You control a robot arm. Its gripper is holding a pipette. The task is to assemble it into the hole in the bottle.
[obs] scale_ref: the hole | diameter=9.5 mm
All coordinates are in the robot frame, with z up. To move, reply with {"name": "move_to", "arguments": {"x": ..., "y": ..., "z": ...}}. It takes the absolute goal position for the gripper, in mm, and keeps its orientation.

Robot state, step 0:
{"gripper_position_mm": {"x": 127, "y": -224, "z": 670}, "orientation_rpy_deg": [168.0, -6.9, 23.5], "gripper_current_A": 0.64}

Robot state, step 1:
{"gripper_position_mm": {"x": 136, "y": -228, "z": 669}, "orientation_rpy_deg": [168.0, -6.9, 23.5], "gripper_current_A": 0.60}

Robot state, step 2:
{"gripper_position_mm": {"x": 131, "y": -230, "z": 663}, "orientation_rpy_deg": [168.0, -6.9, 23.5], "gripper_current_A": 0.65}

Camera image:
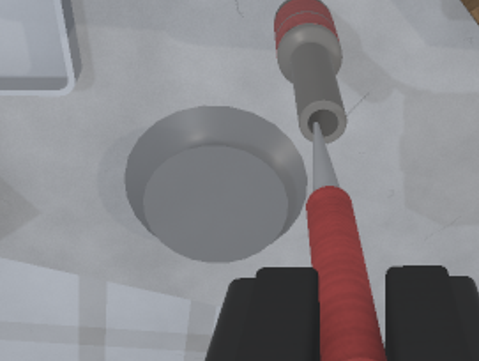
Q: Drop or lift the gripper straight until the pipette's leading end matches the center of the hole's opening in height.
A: {"name": "move_to", "arguments": {"x": 131, "y": -230, "z": 642}}
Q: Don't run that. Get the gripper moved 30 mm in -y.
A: {"name": "move_to", "arguments": {"x": 131, "y": -260, "z": 663}}
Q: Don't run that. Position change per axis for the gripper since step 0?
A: {"x": 4, "y": -6, "z": -7}
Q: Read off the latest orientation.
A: [168.0, -6.9, 23.5]
